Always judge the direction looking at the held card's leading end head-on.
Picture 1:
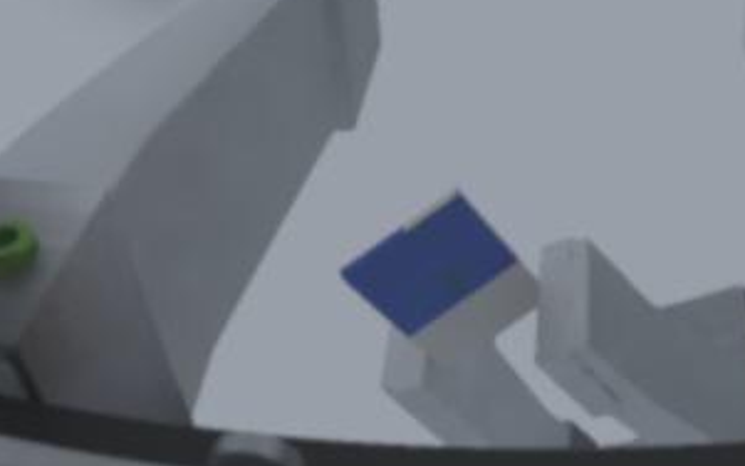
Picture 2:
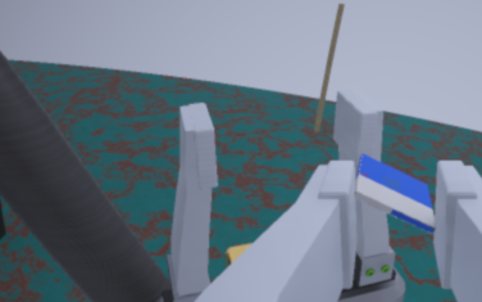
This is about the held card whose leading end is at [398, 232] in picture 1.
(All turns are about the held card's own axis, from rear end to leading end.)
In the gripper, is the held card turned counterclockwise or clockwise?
counterclockwise
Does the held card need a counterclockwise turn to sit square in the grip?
no
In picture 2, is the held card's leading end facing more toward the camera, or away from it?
away
